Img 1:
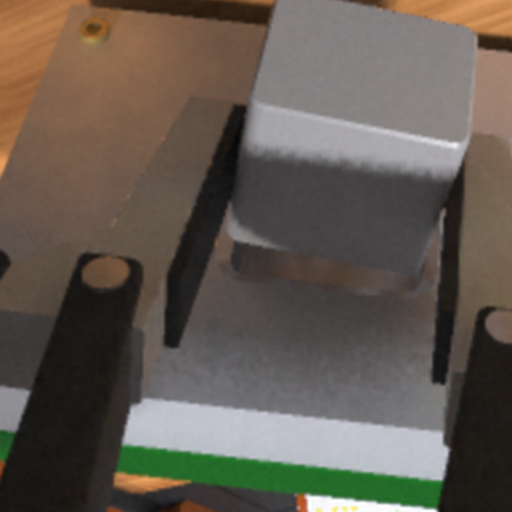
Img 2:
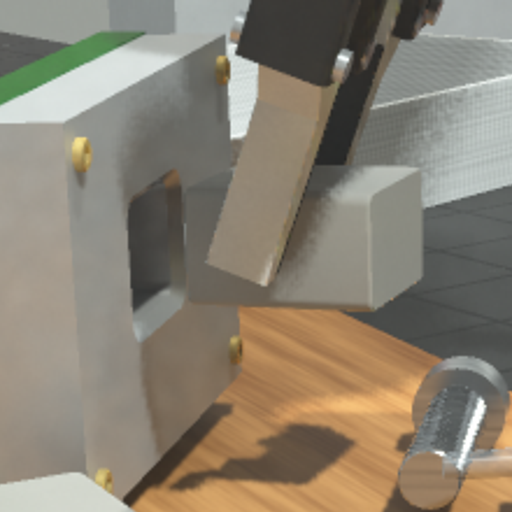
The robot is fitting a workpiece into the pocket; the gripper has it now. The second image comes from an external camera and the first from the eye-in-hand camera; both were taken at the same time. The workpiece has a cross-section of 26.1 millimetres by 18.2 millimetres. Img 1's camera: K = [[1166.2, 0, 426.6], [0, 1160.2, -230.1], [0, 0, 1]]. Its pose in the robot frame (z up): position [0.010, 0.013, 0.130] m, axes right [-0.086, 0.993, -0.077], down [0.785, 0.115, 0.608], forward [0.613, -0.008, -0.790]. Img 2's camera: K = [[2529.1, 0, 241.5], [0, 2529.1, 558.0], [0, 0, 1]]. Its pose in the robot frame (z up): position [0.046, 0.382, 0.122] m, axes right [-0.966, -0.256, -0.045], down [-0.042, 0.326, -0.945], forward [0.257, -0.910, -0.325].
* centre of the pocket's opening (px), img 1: (333, 212)
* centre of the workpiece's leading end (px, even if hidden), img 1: (333, 197)
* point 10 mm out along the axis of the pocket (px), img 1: (335, 173)
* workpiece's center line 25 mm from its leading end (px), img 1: (362, 87)
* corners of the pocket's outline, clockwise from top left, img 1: (253, 145), (431, 165), (421, 286), (226, 264)
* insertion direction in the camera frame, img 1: [-0.07, 0.79, 0.61]
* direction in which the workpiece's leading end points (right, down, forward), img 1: [-0.20, 0.77, 0.61]
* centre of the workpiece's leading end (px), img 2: (216, 232)
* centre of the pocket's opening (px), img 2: (157, 253)
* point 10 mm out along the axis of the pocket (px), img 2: (218, 254)
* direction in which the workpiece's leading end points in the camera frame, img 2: [-0.93, -0.08, 0.36]
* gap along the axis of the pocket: 10 mm
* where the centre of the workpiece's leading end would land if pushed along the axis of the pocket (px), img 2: (156, 231)
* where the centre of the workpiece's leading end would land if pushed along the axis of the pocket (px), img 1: (331, 235)
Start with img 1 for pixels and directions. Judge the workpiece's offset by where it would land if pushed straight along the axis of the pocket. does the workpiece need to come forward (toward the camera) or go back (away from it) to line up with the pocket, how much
back, 4 mm
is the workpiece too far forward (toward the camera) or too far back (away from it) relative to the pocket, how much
too far forward, 4 mm
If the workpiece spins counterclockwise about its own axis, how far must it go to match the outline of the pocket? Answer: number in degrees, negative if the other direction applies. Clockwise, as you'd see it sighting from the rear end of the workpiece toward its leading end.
1
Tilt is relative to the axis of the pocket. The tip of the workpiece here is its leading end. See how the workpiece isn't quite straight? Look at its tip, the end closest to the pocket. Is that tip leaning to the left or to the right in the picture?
Left
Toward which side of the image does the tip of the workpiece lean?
Left
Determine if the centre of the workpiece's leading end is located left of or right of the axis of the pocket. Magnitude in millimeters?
0 mm
